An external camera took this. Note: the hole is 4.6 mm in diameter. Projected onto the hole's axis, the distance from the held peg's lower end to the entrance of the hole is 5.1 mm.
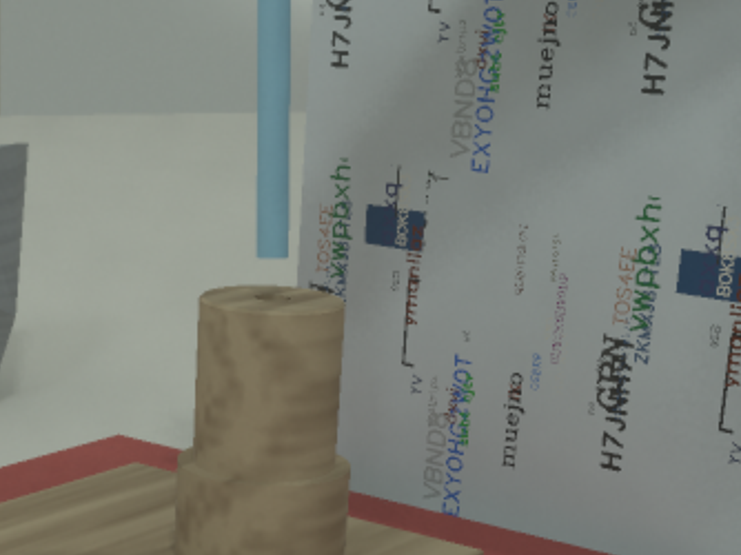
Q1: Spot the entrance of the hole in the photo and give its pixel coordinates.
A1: [272, 297]
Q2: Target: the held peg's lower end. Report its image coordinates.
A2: [272, 257]
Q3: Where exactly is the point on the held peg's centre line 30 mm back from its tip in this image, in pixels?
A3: [274, 8]
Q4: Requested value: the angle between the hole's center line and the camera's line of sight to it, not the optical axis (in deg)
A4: 80°
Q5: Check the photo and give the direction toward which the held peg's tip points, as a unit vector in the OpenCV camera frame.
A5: [0.00, 0.97, 0.25]
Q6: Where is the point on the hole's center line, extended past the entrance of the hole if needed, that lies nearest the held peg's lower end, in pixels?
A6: [274, 257]
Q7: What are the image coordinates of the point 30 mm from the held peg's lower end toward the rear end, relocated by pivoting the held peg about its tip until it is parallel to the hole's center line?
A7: [285, 8]
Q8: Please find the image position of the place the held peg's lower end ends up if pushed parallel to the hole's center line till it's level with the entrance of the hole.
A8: [270, 297]
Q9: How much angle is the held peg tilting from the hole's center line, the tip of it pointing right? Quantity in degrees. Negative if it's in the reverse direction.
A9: 3
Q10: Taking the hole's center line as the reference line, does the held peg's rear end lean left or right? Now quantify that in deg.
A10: Left, 3°
